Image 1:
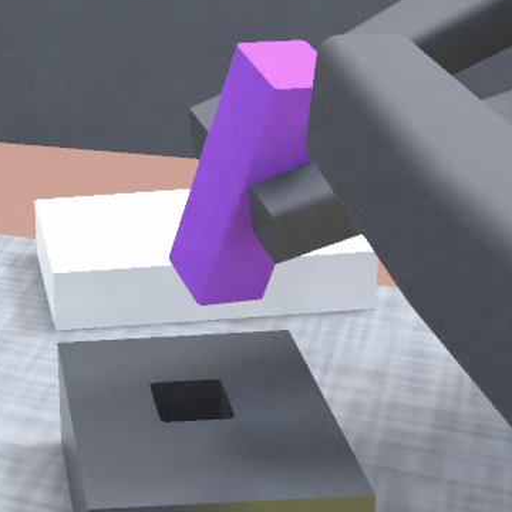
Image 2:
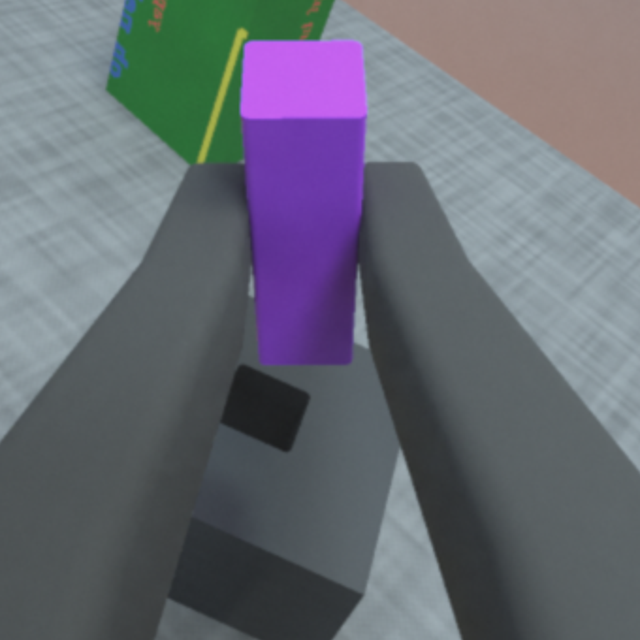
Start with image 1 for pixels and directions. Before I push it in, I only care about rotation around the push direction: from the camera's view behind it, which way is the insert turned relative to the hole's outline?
Counterclockwise

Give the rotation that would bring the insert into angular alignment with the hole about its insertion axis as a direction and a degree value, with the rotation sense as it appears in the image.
clockwise 18 deg

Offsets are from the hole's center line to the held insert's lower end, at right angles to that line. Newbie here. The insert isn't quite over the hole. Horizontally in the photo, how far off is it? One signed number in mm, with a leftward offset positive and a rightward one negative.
-4 mm

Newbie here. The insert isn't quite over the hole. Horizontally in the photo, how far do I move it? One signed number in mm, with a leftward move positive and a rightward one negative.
+4 mm

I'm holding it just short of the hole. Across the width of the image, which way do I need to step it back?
To the left.

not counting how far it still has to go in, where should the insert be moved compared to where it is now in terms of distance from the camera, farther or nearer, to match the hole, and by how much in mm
nearer, 1 mm

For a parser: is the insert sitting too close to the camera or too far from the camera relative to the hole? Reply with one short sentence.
It is too far from the camera.

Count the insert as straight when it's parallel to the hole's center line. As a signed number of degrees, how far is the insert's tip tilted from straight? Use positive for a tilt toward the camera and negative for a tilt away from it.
-13°

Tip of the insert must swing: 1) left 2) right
2

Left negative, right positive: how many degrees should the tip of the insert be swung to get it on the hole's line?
15°

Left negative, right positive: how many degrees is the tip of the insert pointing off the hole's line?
-15°
